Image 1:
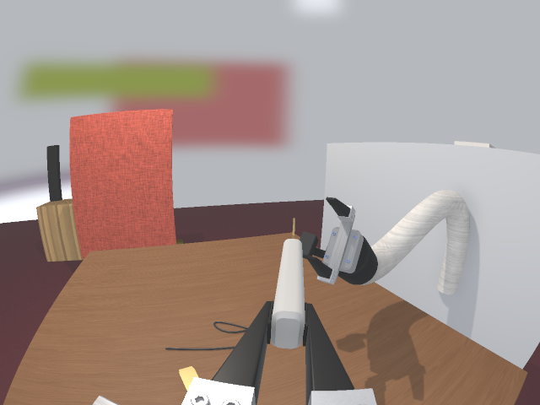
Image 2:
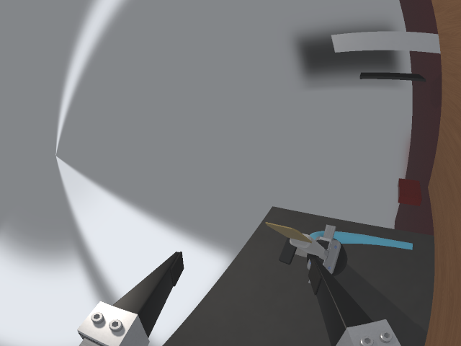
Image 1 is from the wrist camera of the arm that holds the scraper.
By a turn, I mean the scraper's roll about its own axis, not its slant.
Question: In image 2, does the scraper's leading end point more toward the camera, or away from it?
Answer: Toward
